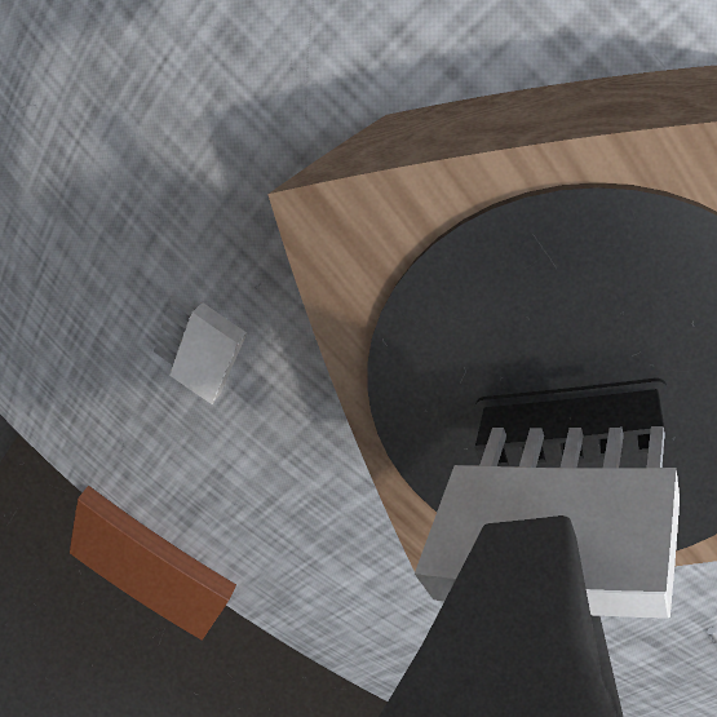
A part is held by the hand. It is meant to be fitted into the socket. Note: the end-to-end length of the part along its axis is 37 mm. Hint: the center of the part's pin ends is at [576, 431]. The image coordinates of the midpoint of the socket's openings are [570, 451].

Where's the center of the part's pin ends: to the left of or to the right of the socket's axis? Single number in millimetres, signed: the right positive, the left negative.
1.0

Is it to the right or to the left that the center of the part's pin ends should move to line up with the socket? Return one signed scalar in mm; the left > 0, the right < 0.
1.0

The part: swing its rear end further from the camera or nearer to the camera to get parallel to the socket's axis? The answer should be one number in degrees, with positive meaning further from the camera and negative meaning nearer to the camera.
-10

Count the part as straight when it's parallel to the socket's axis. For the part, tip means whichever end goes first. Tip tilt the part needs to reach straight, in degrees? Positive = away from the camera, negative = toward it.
+10°

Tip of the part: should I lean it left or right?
Left.

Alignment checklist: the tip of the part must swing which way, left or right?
left

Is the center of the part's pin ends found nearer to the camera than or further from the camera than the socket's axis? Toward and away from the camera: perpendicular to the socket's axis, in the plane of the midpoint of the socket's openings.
Nearer

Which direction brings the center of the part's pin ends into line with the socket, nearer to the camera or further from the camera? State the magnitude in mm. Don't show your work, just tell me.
Further, 7.8 mm

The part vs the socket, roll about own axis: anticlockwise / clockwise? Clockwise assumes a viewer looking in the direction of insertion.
Anticlockwise

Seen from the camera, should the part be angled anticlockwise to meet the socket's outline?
No

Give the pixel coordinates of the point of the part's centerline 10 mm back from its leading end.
[567, 471]

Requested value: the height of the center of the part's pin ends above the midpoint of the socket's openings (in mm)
3.3 mm

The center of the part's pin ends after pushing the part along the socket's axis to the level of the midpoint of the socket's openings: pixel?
[576, 421]

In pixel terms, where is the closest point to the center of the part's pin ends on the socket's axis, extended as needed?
[570, 461]

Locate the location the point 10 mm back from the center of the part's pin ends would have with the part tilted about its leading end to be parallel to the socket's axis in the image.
[575, 465]
